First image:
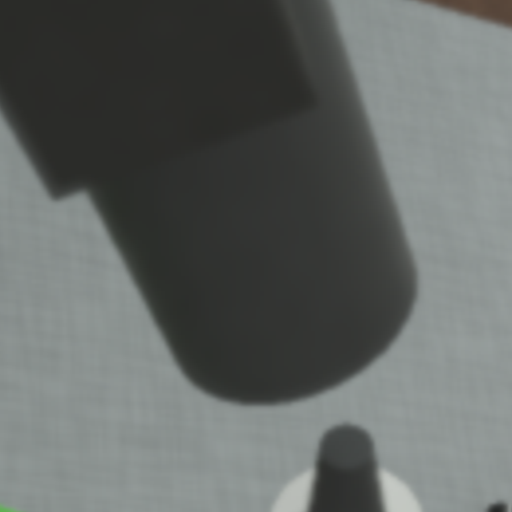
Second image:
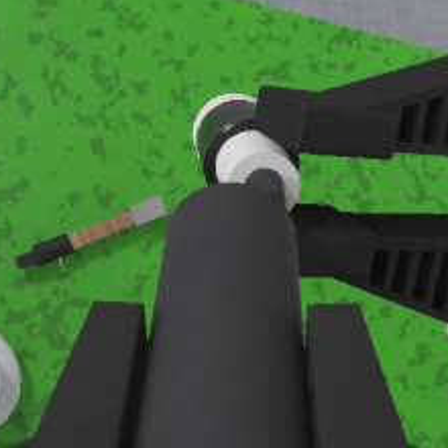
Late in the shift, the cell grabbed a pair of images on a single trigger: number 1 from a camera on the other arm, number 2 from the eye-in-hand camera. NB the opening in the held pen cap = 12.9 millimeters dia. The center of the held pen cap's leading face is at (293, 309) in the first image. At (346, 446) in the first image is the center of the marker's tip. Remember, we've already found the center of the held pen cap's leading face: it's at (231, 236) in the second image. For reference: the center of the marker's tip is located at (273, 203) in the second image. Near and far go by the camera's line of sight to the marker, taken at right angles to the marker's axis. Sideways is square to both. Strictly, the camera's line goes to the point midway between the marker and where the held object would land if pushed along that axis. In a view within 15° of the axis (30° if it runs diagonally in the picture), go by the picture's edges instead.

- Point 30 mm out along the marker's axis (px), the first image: (346, 73)
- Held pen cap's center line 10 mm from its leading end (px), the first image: (242, 187)
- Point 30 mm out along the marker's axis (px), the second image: (317, 281)
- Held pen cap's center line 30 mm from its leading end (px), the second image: (224, 396)
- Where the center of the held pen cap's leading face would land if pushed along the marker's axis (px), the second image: (226, 221)
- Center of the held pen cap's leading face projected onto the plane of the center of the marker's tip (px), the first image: (296, 374)
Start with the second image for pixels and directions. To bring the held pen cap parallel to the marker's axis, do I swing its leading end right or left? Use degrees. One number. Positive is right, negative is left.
-12.1
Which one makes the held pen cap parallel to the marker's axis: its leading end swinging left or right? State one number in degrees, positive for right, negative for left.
-12.1
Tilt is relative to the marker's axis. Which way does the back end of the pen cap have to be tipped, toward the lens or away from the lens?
Toward the lens
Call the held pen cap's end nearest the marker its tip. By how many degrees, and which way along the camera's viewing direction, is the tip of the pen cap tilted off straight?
11.2° toward the camera
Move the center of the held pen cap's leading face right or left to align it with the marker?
Right
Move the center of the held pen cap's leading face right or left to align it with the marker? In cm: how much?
Right, 0.7 cm
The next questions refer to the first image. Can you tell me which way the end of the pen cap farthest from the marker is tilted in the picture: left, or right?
Left
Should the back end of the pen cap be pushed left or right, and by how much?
Right, 15.7°
